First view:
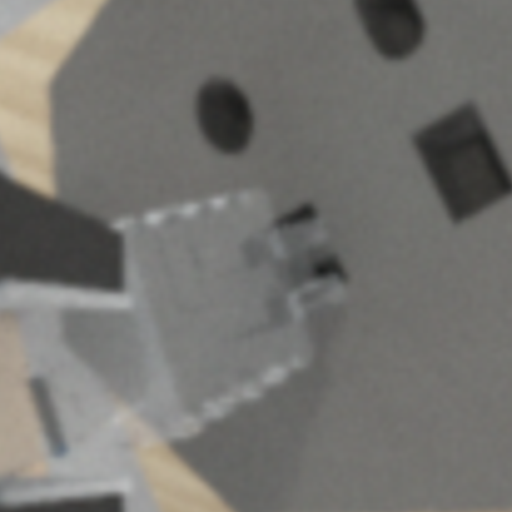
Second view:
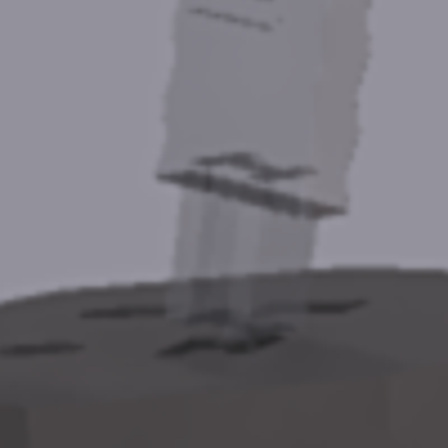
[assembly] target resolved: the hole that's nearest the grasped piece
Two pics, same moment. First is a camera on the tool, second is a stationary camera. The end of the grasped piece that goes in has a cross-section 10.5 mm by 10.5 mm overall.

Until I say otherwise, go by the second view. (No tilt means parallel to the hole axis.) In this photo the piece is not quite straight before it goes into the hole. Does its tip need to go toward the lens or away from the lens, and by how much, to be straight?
Toward the lens, 6°

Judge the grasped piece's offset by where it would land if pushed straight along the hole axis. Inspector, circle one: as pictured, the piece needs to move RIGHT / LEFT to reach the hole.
Left

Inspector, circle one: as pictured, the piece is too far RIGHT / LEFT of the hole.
Right

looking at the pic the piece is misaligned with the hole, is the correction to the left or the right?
to the left

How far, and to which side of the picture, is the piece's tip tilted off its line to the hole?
11° to the left

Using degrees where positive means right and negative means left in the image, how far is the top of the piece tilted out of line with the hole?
11°
